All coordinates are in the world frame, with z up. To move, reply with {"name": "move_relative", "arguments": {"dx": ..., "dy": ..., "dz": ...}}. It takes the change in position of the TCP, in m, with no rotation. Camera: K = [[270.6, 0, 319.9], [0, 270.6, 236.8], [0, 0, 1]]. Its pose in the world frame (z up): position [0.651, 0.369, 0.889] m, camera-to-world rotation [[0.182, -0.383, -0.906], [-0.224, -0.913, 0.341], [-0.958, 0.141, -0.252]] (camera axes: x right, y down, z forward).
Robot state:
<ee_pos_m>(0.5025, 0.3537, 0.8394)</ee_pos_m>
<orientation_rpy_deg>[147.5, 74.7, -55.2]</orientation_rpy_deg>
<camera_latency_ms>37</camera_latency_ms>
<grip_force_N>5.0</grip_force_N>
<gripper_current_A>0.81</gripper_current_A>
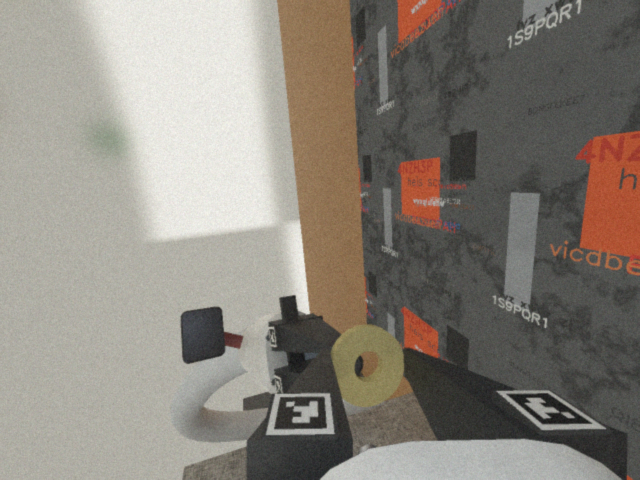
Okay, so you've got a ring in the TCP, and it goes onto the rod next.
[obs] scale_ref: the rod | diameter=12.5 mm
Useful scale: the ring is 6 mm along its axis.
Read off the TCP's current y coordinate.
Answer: 0.3537
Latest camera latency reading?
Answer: 37 ms
